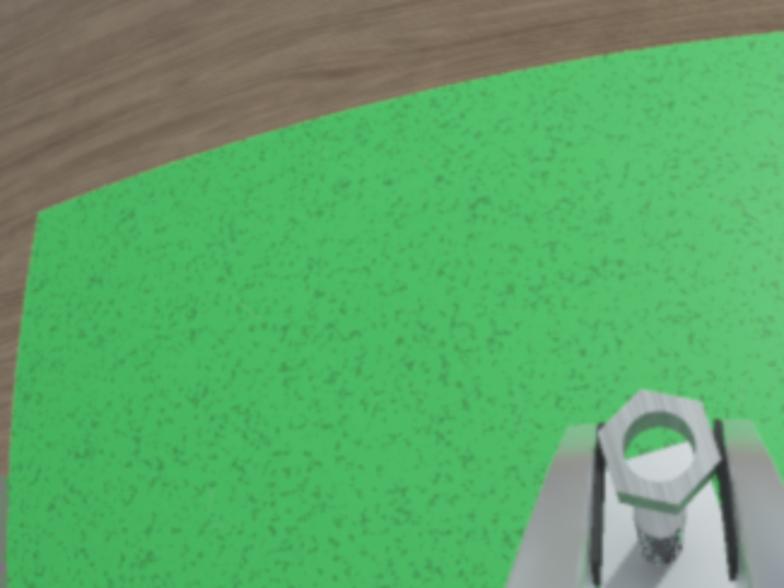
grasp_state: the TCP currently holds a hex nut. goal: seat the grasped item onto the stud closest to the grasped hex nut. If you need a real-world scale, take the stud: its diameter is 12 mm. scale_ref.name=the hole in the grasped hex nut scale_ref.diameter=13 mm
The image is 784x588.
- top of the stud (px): [659, 511]
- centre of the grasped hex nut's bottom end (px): [659, 460]
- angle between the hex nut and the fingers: 55°

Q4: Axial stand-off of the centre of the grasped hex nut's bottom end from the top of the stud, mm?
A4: Hard to tell from nearly end-on: roughly 17 to 36 mm. A look from the side would settle it.
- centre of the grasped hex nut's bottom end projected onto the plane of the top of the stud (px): [661, 492]

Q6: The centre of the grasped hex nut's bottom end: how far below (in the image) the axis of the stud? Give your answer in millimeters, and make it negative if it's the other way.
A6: -4.2

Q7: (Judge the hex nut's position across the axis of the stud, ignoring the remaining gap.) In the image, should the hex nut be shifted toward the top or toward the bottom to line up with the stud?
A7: Toward the bottom

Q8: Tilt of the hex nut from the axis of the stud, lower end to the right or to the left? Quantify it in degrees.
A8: 0°

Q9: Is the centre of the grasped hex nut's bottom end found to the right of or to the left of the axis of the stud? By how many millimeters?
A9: right, 0.2 mm

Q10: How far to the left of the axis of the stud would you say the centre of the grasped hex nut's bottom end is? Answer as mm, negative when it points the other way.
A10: -0.2
